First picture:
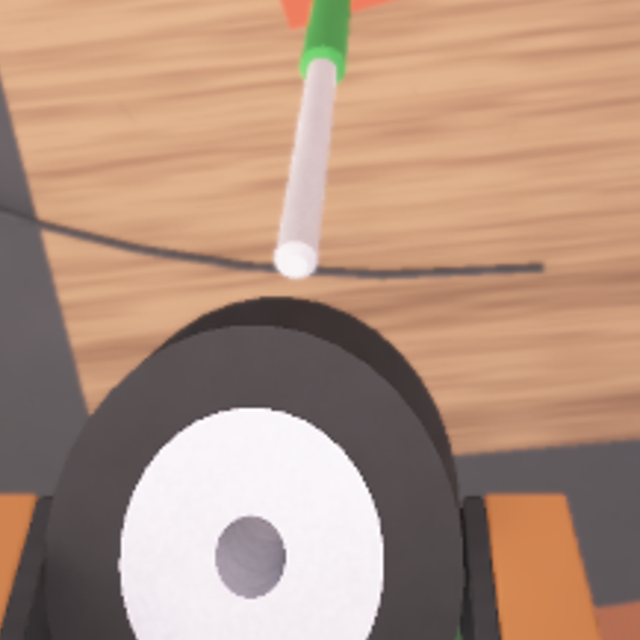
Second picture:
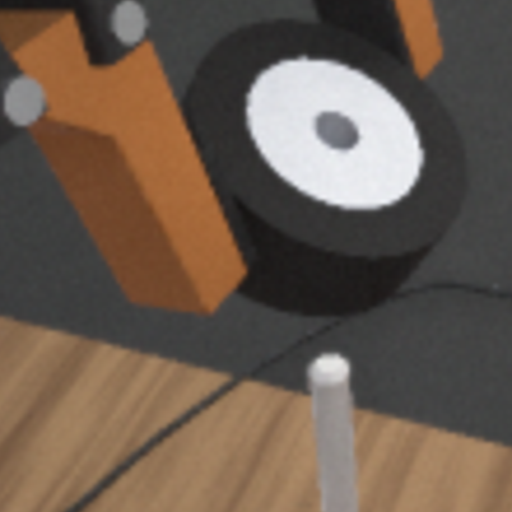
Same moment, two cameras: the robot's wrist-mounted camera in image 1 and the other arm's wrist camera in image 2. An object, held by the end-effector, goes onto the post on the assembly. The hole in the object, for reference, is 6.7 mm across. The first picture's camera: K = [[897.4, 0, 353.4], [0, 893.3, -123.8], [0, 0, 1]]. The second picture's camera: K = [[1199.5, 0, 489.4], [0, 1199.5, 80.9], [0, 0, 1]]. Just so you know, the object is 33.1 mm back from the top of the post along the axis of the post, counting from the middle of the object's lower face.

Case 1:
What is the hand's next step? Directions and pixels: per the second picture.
Tilt the object's rear end 25 deg to the left and 15 deg away from the viewer, pivoting on its leading end. Shift the object 2.8 mm to the right and 0.8 mm toward the viewer. Then slide it straight on.
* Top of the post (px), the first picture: [295, 266]
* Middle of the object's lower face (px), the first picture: [276, 490]
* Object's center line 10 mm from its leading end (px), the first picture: [260, 531]
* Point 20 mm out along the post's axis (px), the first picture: [280, 375]
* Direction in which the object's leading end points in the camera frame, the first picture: [0.08, 0.26, 0.96]
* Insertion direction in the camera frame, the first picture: [0.03, -0.25, 0.97]
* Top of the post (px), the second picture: [328, 363]
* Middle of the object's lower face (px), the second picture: [293, 196]
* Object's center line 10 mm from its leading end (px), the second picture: [321, 154]
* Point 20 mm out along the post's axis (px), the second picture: [320, 267]
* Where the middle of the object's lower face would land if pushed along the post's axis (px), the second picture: [309, 362]
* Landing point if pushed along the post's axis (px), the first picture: [302, 282]
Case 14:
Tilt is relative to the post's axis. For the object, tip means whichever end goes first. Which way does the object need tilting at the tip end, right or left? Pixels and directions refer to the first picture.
Left
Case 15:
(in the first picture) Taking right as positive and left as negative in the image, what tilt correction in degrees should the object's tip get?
-7°
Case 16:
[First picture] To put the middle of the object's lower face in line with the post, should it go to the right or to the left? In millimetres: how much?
1.4 mm left
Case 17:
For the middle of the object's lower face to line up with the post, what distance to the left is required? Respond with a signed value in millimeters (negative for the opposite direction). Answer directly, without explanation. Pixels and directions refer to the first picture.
1.4
